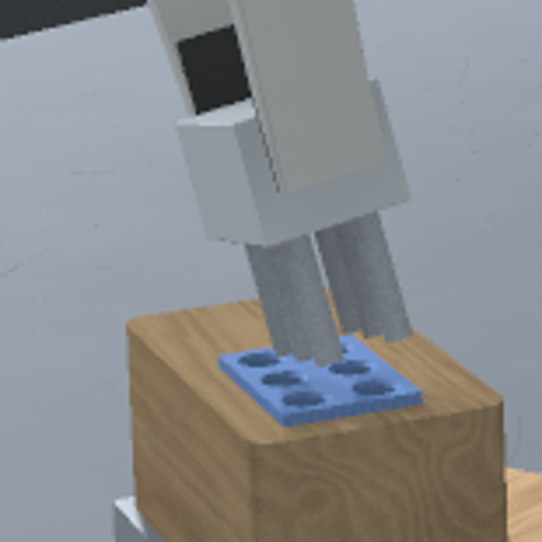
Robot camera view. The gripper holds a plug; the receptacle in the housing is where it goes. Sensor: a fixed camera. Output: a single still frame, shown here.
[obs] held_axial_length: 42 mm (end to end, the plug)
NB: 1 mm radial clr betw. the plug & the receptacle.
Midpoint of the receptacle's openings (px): (318, 373)
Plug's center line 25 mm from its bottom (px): (302, 200)
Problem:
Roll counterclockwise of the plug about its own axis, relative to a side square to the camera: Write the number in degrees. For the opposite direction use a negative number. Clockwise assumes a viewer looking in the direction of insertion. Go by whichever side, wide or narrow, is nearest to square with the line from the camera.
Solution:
+15
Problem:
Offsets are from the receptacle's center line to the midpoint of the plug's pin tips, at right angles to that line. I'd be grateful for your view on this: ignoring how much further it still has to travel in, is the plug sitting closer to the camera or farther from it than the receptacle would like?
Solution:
closer
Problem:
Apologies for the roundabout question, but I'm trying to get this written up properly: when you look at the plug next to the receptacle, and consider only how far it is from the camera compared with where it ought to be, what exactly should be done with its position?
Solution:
Move it farther from the camera
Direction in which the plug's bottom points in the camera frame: [0.27, 0.96, 0.02]
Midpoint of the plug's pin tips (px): (343, 345)
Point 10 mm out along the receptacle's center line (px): (316, 315)
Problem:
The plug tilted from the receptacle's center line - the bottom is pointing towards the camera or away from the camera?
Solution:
Towards
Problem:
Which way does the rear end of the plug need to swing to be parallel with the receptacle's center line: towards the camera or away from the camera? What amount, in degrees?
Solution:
Towards, 8°
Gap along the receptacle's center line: 7.4 mm
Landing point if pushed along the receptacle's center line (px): (345, 389)
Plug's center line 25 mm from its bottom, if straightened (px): (337, 198)
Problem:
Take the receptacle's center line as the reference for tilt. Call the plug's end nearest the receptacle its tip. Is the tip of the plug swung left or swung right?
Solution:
It's swung right.
